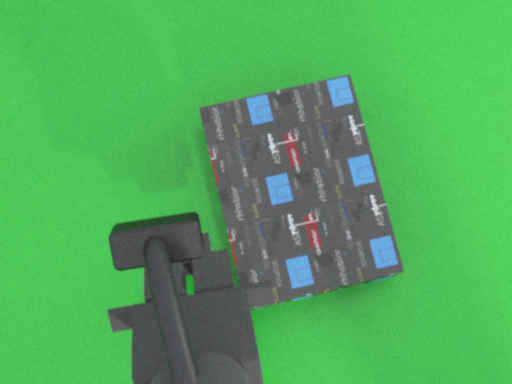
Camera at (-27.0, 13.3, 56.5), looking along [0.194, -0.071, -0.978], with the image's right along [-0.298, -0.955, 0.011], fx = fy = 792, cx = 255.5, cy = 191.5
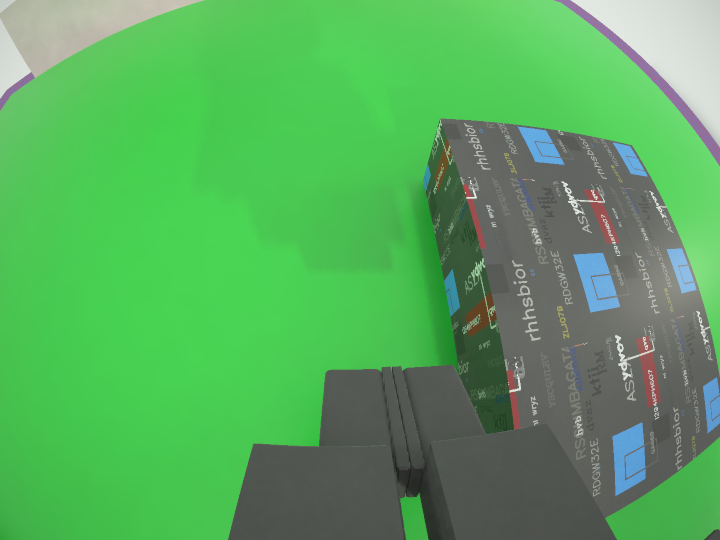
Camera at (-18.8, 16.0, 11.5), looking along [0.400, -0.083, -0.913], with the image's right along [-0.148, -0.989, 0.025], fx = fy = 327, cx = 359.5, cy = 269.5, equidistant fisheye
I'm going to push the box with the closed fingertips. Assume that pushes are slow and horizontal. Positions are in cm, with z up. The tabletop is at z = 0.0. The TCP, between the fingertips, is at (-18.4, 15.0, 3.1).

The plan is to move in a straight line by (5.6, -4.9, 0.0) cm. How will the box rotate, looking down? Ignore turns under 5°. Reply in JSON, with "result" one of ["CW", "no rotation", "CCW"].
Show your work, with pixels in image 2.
The push goes from (390, 382) to (494, 189).
In image 2, it goes mostly up.
The center of mass is at (593, 302). Projected to the push's height, it's at (612, 291).
The push's line passes left of the center of mass.
Pushing up, left of the center of mass, turns it clockwise.
Answer: {"result": "CW"}

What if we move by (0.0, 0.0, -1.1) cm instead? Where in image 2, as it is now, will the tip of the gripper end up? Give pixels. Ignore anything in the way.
(386, 385)

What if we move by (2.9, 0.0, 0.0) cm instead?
(372, 277)
